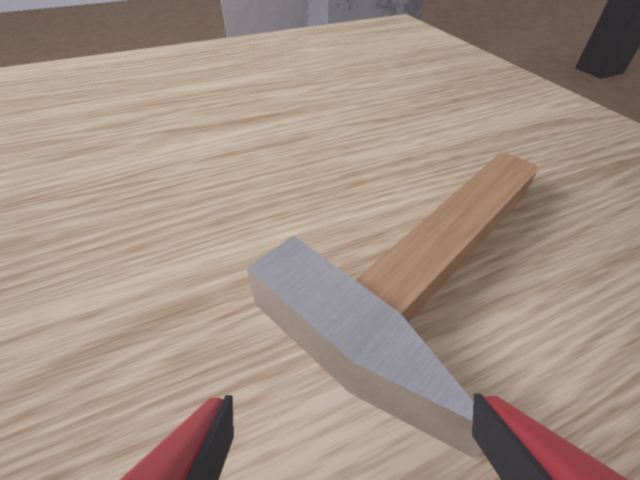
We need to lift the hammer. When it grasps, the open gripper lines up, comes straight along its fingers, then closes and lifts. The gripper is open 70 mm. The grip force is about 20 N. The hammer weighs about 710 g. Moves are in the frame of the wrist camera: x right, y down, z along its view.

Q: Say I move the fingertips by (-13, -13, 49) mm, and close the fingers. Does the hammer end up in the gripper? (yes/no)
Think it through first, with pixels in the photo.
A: Open fingertips: (230, 330) and (393, 329)
Their height above the table: 22 mm
Way in: a finger hits the hammer at (408, 363).
Answer: no
